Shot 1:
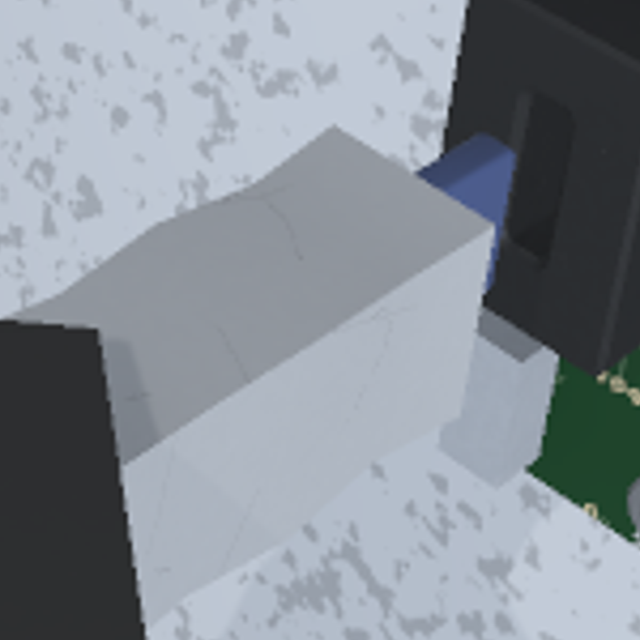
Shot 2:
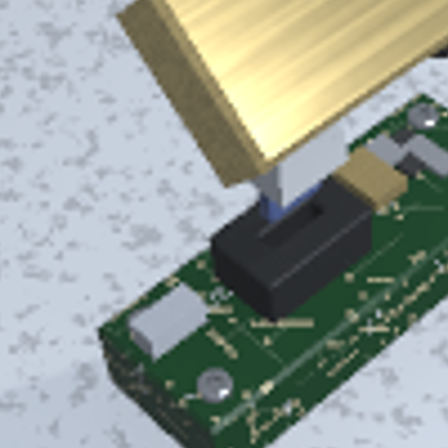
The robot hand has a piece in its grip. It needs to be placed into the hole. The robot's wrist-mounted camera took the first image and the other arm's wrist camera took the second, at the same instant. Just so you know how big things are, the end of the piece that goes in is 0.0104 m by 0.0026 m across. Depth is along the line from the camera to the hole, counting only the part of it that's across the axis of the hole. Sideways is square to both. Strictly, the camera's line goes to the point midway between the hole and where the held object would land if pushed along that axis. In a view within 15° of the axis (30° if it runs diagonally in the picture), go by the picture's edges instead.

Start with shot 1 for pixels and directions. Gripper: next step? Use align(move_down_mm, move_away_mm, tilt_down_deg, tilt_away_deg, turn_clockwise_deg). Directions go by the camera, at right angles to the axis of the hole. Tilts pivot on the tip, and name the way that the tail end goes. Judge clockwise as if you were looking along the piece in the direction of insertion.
align(-0.1, 0.2, 0, 0, 0)
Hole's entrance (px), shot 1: (533, 179)
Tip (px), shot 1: (486, 211)
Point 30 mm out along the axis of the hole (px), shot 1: (186, 400)
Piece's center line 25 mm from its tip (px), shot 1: (190, 400)
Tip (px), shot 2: (290, 201)
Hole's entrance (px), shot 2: (291, 222)
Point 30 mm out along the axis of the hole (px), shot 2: (280, 77)
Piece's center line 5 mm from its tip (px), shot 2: (289, 178)
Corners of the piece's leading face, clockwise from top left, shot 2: (260, 214), (309, 179), (320, 188), (271, 223)
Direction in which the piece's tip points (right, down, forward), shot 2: [-0.01, 0.65, 0.76]
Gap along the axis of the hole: 4.9 mm
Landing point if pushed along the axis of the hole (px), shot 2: (292, 222)
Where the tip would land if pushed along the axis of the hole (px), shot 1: (536, 180)

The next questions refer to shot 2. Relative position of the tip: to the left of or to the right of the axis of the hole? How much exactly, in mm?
Right, 0.2 mm
